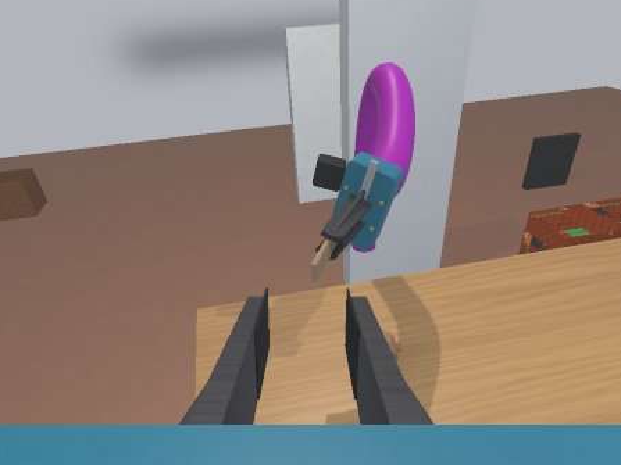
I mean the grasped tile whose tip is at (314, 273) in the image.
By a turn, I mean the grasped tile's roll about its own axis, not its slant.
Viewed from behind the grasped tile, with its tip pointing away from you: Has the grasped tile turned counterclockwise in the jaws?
no
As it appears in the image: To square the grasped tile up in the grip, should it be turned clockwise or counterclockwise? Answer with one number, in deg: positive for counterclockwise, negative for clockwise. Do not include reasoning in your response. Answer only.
-17
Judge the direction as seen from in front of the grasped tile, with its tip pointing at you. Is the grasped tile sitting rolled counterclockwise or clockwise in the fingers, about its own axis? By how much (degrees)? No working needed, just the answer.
counterclockwise, 17°
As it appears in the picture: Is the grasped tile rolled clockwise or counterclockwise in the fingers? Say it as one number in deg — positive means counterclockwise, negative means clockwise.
17
